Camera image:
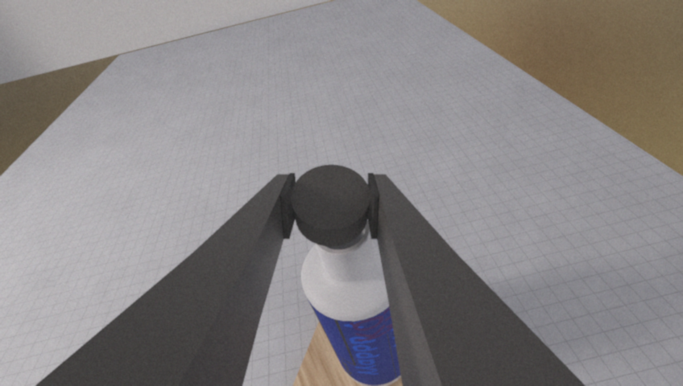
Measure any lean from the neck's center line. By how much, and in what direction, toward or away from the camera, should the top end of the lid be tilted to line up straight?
13° away from the camera
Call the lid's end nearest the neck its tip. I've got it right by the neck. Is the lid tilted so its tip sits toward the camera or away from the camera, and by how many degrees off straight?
Tip away from the camera, 13°
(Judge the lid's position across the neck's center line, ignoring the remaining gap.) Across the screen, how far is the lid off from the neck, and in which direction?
2 mm to the left
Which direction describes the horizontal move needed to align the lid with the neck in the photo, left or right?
Right
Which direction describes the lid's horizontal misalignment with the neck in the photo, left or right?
Left
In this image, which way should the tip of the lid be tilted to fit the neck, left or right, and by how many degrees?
Right, 8 degrees
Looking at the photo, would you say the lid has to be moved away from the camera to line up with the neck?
No
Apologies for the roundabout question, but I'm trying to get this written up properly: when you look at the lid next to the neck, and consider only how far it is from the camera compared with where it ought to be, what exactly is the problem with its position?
It's too far from the camera
